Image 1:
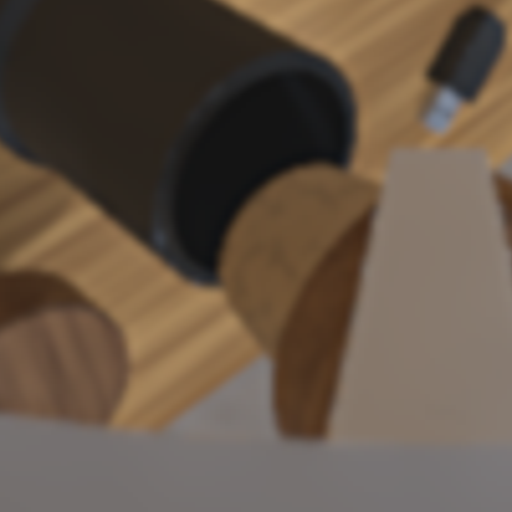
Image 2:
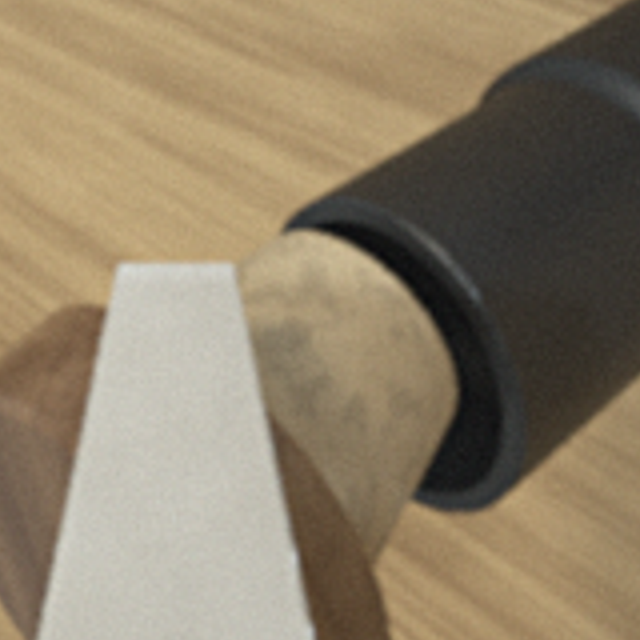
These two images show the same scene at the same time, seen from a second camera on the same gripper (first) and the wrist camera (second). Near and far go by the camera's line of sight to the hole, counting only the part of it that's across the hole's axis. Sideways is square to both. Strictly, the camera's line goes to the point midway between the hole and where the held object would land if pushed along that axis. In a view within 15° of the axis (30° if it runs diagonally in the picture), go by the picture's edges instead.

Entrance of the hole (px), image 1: [265, 175]
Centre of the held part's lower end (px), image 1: [300, 251]
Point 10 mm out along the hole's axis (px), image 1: [313, 205]
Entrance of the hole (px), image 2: [384, 355]
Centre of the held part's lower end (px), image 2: [351, 334]
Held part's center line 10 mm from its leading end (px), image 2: [297, 393]
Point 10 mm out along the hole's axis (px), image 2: [327, 396]
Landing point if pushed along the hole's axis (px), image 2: [399, 301]
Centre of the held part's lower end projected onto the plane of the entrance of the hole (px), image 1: [262, 225]
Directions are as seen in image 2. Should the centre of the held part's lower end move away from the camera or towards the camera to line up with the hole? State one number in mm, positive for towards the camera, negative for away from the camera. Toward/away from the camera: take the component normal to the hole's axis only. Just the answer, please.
-8.0
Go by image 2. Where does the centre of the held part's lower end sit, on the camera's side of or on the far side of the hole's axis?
Camera's side
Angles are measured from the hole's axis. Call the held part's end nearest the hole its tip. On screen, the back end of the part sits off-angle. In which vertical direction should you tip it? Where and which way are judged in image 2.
Up
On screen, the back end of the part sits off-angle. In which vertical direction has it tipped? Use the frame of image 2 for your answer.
Down
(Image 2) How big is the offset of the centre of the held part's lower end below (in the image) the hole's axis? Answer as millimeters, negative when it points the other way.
-3.9
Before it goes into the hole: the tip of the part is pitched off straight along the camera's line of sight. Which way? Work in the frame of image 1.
Away from the lens
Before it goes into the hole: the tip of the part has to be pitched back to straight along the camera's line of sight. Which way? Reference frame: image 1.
Toward the lens
